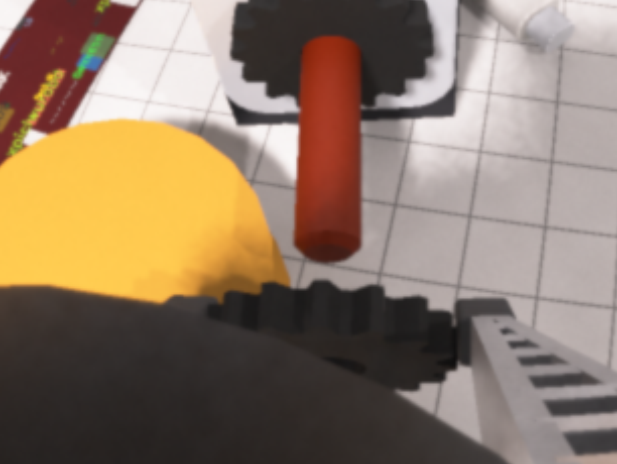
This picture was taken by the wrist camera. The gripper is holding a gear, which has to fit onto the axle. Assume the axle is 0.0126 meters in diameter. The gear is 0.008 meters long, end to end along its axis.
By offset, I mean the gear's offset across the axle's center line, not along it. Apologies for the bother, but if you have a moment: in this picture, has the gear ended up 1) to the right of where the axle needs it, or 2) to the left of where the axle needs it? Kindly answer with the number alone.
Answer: 1

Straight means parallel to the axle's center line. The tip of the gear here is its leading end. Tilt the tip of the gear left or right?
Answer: Left

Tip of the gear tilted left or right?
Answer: Right

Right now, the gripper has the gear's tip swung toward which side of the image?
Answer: Right
